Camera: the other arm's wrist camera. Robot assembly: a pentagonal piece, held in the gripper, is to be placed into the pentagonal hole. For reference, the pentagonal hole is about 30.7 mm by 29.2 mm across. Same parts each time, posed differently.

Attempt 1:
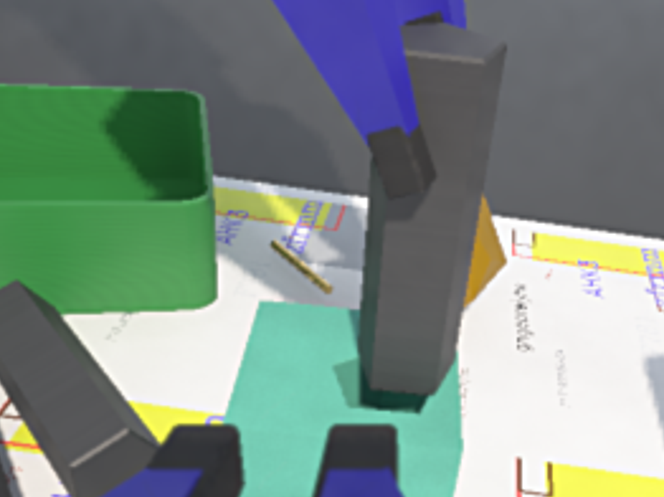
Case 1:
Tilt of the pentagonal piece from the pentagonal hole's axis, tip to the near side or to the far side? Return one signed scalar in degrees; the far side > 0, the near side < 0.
0
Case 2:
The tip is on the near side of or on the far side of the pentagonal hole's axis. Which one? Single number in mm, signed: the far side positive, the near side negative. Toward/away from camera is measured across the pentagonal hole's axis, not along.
6.3
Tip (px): [404, 367]
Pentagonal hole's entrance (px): [386, 379]
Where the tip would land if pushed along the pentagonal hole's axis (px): [404, 368]
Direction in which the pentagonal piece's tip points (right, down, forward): [-0.10, 0.79, 0.60]

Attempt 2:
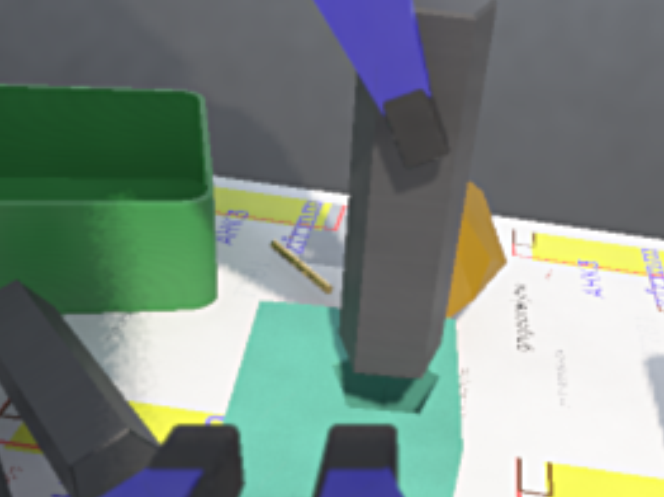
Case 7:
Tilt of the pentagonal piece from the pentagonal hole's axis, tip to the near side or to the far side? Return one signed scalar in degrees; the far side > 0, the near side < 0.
0
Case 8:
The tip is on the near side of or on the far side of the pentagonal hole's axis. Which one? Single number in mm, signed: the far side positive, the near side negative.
0.0
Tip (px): [389, 350]
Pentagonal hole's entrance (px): [386, 379]
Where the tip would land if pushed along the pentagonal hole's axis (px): [386, 379]
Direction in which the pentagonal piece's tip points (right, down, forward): [-0.11, 0.79, 0.60]

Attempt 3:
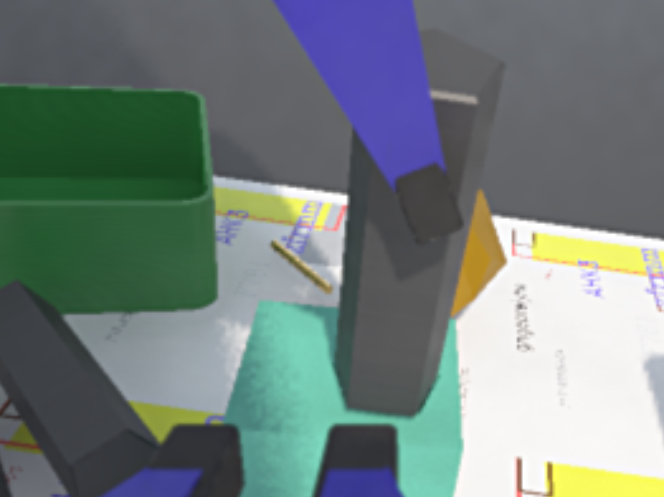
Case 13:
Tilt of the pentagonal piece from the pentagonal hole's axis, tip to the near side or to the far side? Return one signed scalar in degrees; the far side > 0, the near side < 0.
10
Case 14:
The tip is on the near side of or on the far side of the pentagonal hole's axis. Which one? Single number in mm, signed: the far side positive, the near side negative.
-6.5
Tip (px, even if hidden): [384, 380]
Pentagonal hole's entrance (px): [386, 379]
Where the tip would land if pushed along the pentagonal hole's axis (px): [383, 394]
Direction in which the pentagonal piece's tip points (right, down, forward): [-0.12, 0.67, 0.73]

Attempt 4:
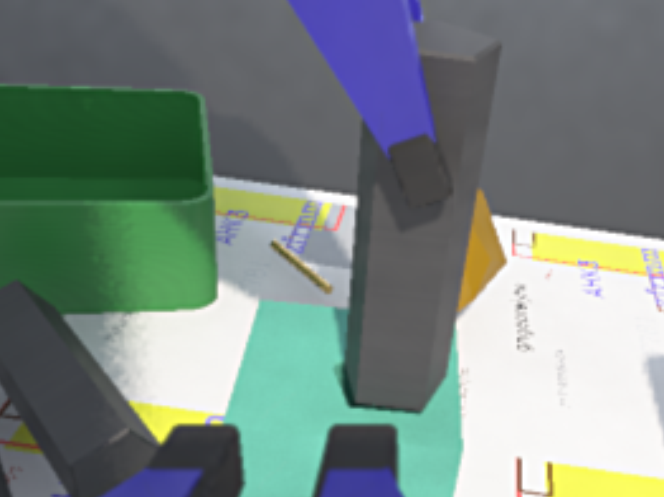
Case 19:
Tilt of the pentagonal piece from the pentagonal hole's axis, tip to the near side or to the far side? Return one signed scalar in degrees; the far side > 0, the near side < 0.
-1
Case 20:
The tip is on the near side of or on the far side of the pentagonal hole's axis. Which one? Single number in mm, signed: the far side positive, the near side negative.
-4.3
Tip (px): [393, 381]
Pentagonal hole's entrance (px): [386, 379]
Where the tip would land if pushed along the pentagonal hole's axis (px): [392, 390]
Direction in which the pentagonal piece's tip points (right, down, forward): [-0.10, 0.80, 0.59]
